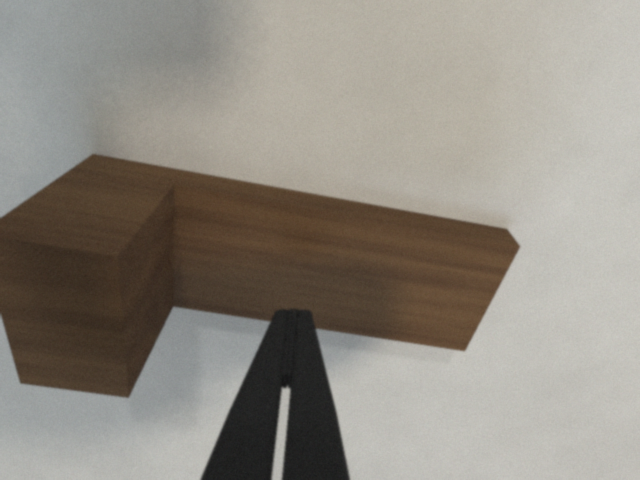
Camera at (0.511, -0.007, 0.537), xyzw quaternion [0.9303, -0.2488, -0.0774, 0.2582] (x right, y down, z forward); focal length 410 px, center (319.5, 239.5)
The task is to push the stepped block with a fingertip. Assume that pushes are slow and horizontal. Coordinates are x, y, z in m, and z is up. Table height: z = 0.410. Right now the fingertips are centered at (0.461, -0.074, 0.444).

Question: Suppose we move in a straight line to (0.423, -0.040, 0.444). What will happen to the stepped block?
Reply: It slides along with almost no turn.

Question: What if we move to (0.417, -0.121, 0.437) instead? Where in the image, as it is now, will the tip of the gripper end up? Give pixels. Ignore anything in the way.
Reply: (263, 423)

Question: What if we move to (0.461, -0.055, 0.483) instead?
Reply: (228, 384)

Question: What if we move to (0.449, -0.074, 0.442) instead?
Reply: (261, 324)

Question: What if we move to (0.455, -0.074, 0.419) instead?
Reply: (283, 273)
